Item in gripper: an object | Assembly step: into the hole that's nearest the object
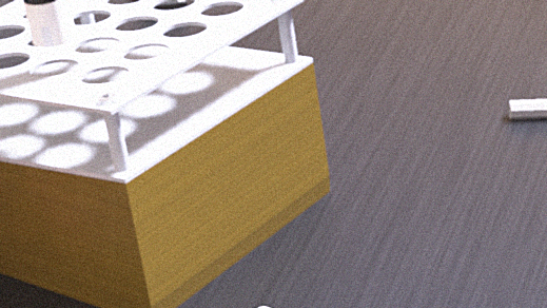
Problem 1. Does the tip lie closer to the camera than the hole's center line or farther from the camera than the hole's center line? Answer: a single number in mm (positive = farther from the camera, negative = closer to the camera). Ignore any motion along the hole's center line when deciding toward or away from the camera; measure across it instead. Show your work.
Tip at [54, 40], hole at [54, 67]
Gap along the axis ≈ 10.0 mm
Pushed straight in, it lands at [60, 68]
Its miss has a component of 1.8 px closer to the camera
Scale that way ≈ 1.02 px/mm
Offset = 1.8 / 1.02 = 1.8 mm
=> -1.8
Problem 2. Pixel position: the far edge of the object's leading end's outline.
[53, 32]
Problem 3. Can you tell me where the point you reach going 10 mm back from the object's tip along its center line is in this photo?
[48, 11]
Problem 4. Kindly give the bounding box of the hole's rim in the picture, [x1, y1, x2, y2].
[29, 58, 79, 77]
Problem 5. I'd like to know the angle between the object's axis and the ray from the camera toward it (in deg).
70
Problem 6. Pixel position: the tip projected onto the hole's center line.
[48, 39]
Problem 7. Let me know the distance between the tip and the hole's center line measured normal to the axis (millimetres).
2.6
